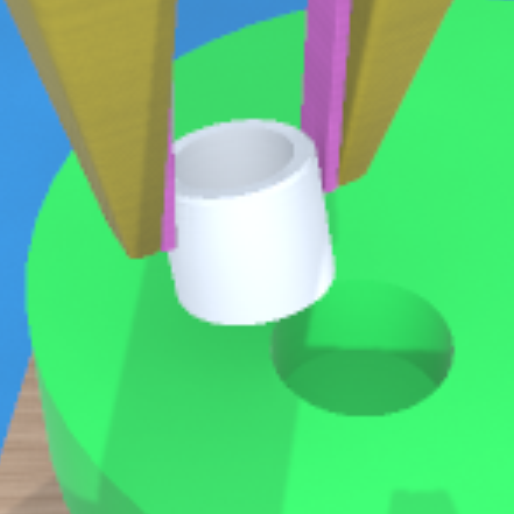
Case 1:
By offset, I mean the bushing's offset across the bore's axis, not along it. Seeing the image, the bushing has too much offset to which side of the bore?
The left
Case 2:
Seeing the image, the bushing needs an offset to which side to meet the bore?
The right
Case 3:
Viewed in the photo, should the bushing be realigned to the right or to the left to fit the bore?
Right
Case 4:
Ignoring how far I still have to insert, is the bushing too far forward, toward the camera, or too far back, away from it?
It's too far back.
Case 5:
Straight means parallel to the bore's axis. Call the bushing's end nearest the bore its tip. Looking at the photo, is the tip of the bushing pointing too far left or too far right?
It's pointing too far right.
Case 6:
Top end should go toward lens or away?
toward
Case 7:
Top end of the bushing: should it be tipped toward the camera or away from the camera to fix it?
toward
